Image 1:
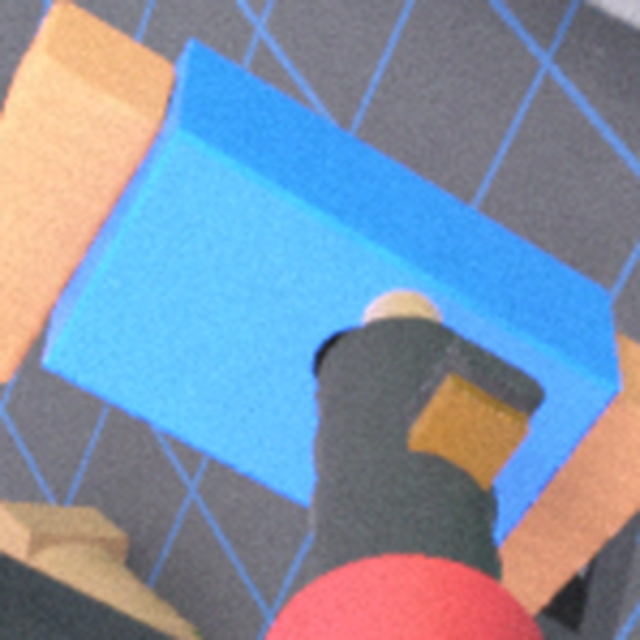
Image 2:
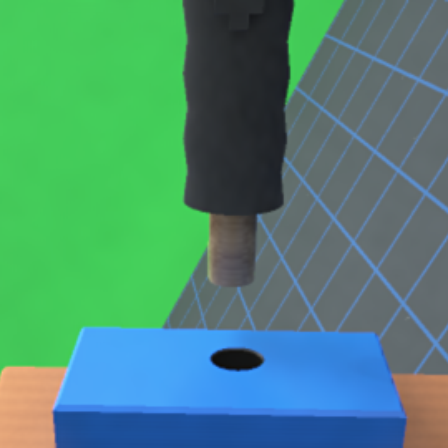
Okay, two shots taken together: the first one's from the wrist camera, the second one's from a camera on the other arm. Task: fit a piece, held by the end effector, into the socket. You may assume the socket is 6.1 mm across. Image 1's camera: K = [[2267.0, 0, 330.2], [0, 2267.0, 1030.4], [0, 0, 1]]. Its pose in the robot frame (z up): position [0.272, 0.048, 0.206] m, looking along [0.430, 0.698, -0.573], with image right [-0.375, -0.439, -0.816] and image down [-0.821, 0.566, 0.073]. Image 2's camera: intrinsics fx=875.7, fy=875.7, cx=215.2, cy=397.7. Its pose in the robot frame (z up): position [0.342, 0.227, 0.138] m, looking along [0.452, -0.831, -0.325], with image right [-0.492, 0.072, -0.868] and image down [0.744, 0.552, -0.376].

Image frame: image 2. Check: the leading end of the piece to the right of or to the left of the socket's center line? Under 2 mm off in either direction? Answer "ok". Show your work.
Tip at (231, 279), socket at (237, 358)
Gap along the axis ≈ 7.1 mm
Pushed straight in, it lands at (230, 331)
Its miss has a component of 7.7 px to the left
Scale that way ≈ 8.08 px/mm
Offset = 7.7 / 8.08 = 1.0 mm
So: ok
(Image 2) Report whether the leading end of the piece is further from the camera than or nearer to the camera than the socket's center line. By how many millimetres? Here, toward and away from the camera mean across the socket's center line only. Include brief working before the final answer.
Image 2: tip at (231, 279), socket at (237, 358)
Image 1: tip at (402, 326), socket at (355, 367)
Let g be the gap along the axis, d the offset away from image 2's camera, and s the offset to the right in image 2
s ≈ -1.0 mm
In image 2 it looks 9.8 mm out along the axis: 0.9 g + 0.44 d = 9.8
In image 1 it looks -2.9 mm out along the axis: 0.48 g - 0.75 d + 0.46 s = -2.9
Solving: g = 7.1 mm, d = 7.8 mm
So: 7.8 mm further
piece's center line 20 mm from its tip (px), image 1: (403, 477)
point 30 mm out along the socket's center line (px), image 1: (349, 595)
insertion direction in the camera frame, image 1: [0.02, -0.71, 0.71]
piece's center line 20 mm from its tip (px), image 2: (235, 112)
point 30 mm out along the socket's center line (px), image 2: (244, 98)
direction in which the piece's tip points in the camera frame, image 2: [-0.01, 0.88, 0.48]
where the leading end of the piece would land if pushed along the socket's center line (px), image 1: (402, 278)
